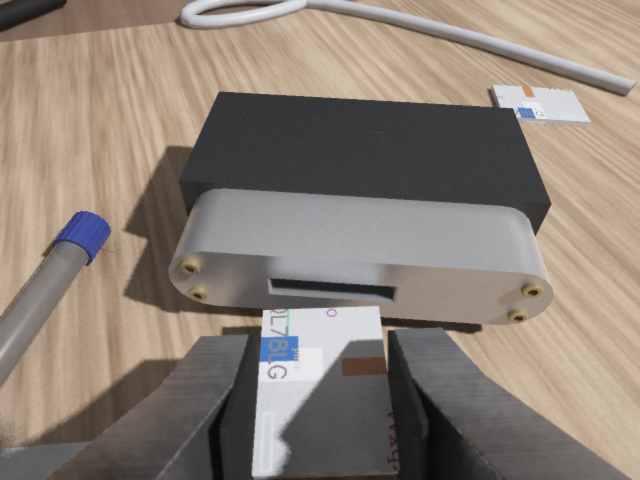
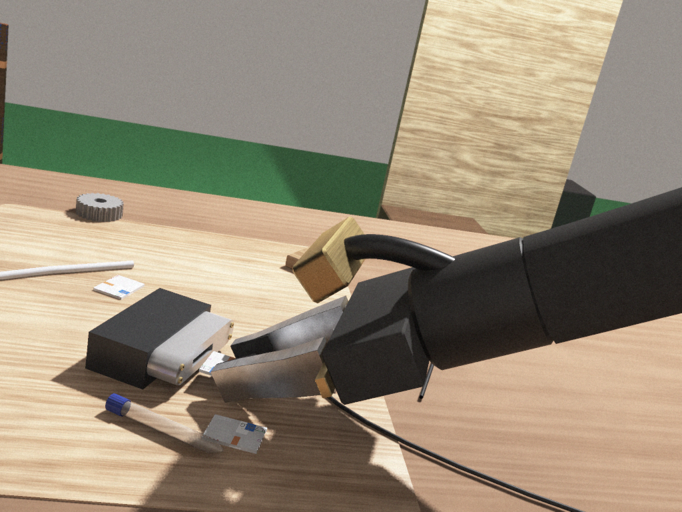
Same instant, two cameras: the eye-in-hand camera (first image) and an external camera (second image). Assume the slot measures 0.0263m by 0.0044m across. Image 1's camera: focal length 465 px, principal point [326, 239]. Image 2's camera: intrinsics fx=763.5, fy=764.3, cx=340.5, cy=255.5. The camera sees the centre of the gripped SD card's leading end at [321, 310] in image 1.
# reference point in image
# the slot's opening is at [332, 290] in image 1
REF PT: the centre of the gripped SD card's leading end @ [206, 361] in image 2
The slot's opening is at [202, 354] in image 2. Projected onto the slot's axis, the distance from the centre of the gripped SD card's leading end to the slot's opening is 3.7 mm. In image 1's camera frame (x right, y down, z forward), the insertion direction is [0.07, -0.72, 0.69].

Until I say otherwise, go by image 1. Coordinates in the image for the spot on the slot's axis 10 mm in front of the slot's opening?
[329, 330]
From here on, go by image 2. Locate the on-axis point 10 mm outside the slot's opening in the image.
[217, 359]
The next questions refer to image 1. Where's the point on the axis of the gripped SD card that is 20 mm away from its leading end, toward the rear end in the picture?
[323, 403]
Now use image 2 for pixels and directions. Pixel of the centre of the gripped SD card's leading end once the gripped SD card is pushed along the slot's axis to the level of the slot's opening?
[200, 359]
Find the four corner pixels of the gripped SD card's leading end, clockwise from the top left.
[213, 351], [212, 353], [198, 371], [199, 368]
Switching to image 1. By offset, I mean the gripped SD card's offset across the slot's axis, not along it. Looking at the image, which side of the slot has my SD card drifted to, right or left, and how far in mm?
Left, 2 mm
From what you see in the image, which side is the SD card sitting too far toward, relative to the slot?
The left
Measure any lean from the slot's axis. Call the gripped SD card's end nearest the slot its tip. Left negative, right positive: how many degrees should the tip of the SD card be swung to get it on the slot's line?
5.8°
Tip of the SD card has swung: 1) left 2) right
1
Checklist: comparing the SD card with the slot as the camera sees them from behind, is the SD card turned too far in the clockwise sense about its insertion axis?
No
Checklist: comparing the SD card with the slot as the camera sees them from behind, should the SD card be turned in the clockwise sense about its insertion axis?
Yes
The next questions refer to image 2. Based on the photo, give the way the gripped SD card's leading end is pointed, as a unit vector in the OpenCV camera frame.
[-0.95, -0.28, 0.11]
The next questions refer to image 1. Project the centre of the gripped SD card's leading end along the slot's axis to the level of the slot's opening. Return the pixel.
[322, 296]
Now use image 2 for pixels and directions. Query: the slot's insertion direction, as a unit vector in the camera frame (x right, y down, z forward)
[-0.93, -0.28, 0.22]
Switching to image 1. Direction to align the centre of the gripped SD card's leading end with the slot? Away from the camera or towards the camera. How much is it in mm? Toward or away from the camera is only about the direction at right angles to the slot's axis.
2 mm towards
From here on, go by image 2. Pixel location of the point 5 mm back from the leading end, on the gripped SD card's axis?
[213, 363]
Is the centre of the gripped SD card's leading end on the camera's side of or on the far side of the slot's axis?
camera's side
